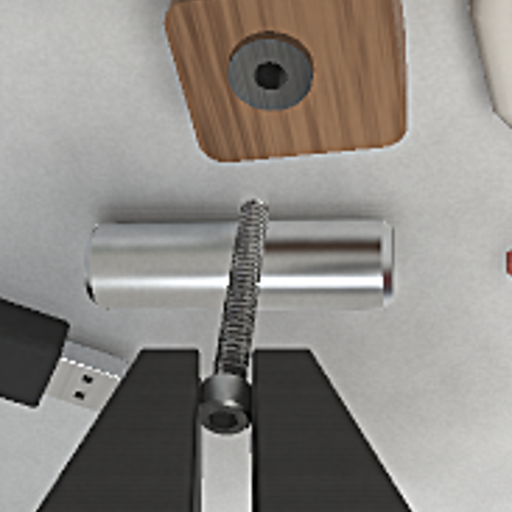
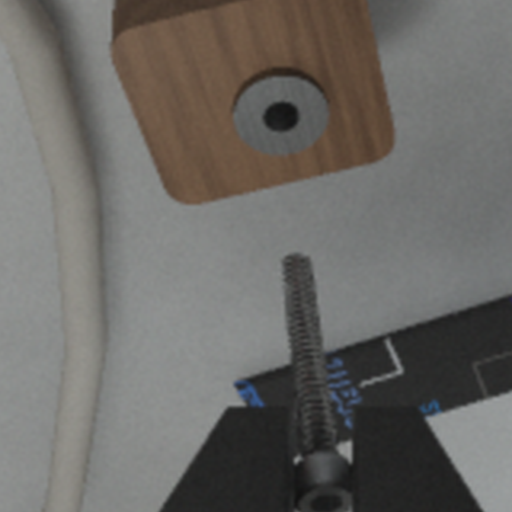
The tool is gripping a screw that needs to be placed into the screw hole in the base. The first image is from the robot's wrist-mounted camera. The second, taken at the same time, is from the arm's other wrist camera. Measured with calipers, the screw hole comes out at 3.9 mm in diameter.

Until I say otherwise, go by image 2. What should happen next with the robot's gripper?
It's lined up and straight, so push it straight in.

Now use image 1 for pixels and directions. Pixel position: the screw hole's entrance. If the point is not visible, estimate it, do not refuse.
(270, 76)

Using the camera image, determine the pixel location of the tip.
(254, 209)

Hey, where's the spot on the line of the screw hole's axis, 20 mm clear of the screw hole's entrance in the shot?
(252, 187)

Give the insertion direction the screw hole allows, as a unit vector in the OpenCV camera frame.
[0.11, -0.69, 0.72]

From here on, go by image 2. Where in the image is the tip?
(295, 264)

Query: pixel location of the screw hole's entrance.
(281, 116)

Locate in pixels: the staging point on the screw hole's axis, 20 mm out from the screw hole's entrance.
(298, 244)

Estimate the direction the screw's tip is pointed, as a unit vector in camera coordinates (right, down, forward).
[-0.11, -0.69, 0.71]

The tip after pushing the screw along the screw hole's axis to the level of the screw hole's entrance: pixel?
(276, 114)

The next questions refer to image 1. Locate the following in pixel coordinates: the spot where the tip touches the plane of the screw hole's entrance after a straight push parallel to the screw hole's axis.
(274, 78)

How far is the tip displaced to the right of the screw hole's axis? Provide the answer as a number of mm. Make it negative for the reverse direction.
+0.5
